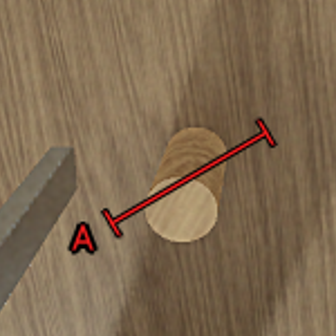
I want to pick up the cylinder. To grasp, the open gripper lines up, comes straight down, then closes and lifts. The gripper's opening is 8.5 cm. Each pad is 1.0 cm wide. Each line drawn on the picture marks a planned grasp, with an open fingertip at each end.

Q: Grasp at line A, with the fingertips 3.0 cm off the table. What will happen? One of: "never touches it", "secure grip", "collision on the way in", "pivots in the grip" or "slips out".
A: secure grip
